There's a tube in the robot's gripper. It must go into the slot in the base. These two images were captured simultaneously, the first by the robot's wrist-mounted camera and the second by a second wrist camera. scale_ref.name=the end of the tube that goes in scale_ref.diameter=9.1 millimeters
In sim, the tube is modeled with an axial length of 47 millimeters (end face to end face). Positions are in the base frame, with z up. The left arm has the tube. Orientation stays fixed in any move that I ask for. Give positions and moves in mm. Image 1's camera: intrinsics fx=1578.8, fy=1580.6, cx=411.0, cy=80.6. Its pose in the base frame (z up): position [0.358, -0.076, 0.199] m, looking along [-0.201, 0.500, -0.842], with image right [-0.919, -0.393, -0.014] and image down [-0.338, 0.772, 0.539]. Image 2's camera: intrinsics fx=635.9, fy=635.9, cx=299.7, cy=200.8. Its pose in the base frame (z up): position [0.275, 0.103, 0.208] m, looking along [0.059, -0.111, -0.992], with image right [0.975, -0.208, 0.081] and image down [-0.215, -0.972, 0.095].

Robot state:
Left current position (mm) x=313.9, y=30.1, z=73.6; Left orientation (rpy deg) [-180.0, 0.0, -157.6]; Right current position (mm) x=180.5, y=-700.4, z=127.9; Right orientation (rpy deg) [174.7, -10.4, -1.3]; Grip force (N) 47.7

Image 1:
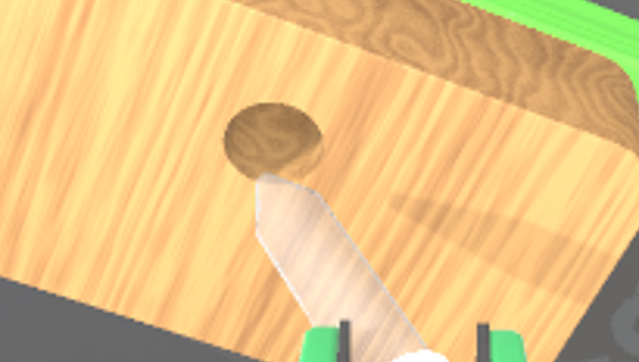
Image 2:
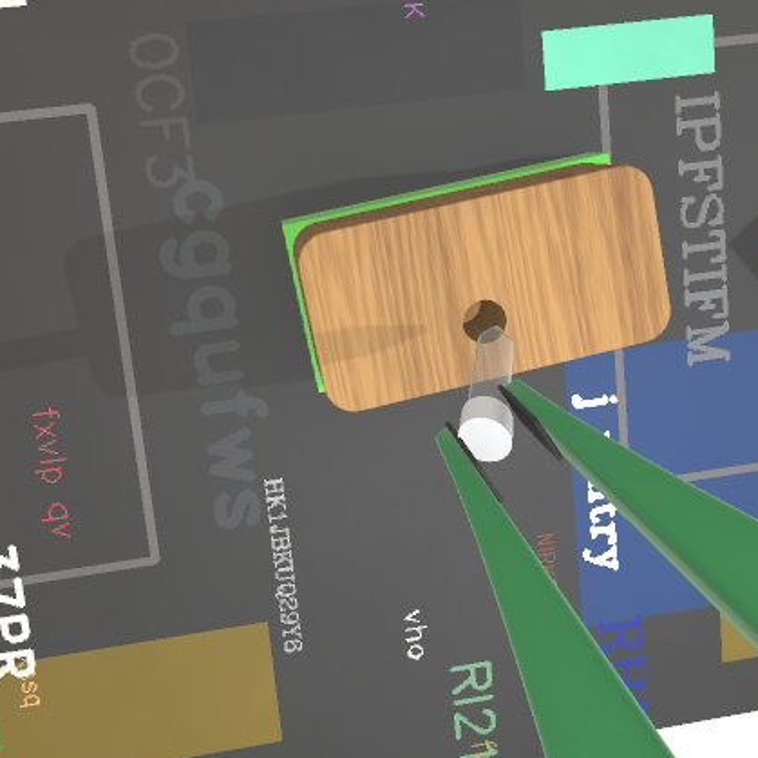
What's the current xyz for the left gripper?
x=313.9, y=30.1, z=73.6
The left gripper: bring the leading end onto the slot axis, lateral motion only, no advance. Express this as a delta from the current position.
x=-0.4, y=0.0, z=0.0
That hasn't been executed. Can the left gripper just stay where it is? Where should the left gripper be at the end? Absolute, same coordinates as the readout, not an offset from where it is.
x=313.9, y=30.1, z=73.6
